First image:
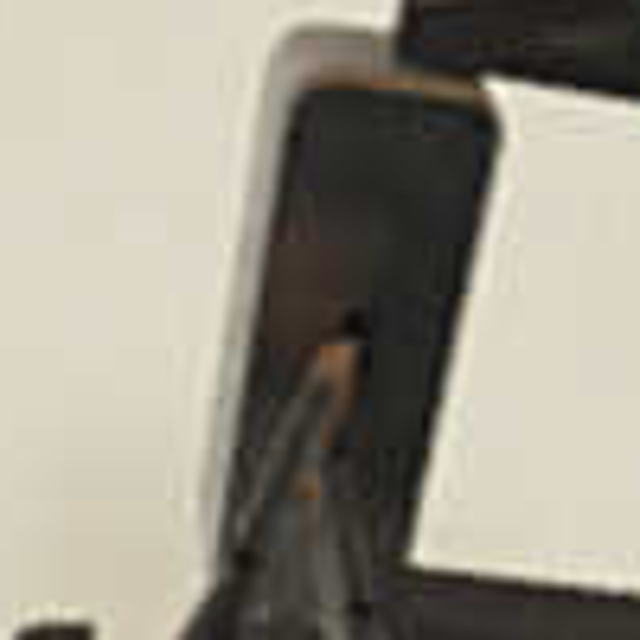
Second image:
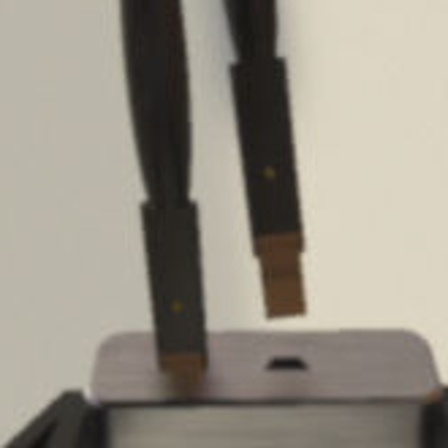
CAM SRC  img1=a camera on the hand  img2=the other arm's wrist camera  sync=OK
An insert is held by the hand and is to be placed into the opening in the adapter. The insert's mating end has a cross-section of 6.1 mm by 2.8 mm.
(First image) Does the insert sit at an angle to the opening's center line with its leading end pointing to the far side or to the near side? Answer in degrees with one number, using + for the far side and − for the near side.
0

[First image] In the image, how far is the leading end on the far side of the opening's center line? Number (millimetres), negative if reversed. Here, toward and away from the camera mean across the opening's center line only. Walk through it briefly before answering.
The first image: leading end at (336, 367), opening at (357, 339)
The second image: leading end at (286, 315), opening at (286, 364)
Let g be the gap along the axis, d the offset away from the first image's camera, and s the offset to the right in the first image
s ≈ -2.3 mm
In the first image it looks 1.8 mm out along the axis: 0.4 g + 0.92 d + 0.02 s = 1.8
In the second image it looks 7.1 mm out along the axis: 0.82 g - 0.24 d - 0.52 s = 7.1
Solving: g = 6.9 mm, d = -1.0 mm
Final answer: -1.0

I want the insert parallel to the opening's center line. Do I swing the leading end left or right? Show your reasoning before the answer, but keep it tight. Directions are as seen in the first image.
Leading end at (336, 367)
30 mm back along its center line: (253, 557)
If it were straight, that would be at (373, 538)
The difference has a component of 121.8 px left
At about 13.97 px/mm, that's 121.8 / 13.97 = 8.7 mm
Its tail end leans asin(8.7 / 30) = 17° that way, so its leading end points right
Final answer: Left

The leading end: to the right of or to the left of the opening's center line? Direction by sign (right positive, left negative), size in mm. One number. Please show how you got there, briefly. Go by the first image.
Leading end at (336, 367), opening at (357, 339)
Gap along the axis ≈ 6.9 mm
Pushed straight in, it lands at (329, 336)
Its miss has a component of 26.5 px left
Scale that way ≈ 11.53 px/mm
Offset = 26.5 / 11.53 = 2.3 mm
Final answer: -2.3
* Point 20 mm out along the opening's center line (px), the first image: (382, 439)
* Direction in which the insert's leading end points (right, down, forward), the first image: [0.26, -0.59, 0.77]
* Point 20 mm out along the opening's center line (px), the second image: (287, 241)
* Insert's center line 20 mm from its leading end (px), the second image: (270, 174)
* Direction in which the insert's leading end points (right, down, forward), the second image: [0.12, 0.91, 0.40]
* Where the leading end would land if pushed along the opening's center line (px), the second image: (286, 354)

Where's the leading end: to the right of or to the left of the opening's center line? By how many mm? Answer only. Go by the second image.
Left, 0.1 mm
